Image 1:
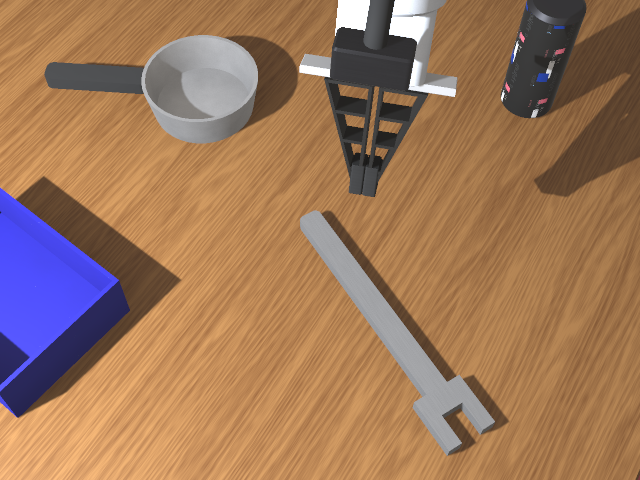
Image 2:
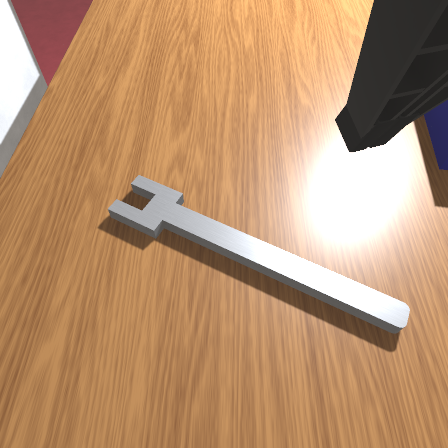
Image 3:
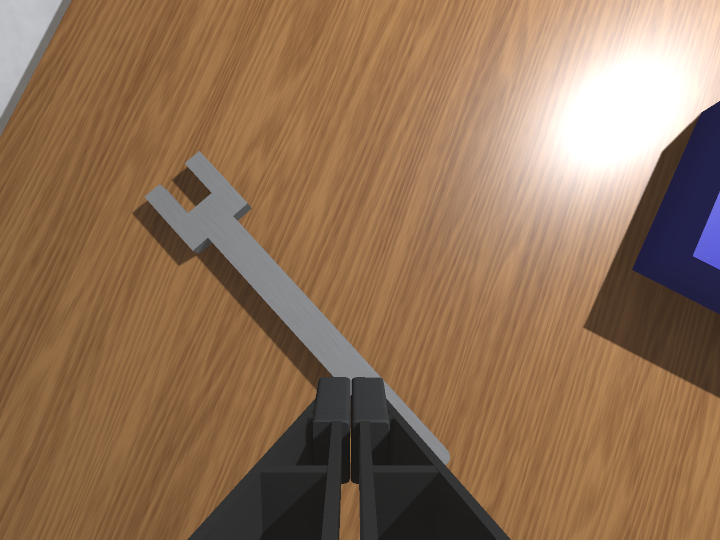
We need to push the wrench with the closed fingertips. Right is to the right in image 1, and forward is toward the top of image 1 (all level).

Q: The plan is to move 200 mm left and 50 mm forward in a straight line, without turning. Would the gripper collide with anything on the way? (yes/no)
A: no
